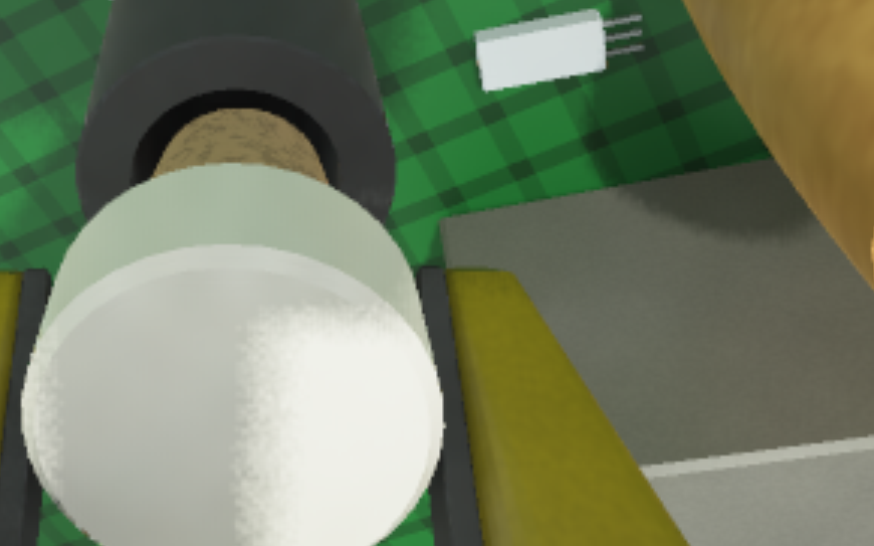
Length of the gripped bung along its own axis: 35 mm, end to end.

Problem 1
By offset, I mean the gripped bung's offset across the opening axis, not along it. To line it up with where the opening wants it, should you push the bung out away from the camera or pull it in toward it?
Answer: Push out
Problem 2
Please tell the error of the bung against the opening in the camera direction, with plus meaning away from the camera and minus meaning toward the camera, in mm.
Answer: -1 mm
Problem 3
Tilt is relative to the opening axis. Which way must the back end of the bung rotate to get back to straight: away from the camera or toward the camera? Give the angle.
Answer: Away from the camera, 5°
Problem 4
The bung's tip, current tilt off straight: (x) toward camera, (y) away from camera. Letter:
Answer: y
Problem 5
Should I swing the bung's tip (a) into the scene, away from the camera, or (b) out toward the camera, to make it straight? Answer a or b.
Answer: b
